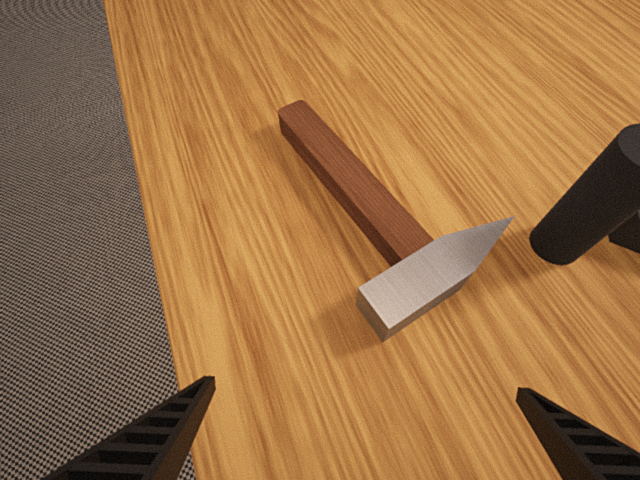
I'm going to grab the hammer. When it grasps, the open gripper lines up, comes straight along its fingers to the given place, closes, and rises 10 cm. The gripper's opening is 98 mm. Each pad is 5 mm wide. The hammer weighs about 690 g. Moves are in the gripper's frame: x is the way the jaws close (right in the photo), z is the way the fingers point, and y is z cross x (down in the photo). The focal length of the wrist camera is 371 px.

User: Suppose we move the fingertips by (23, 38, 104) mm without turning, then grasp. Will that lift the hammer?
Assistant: No.
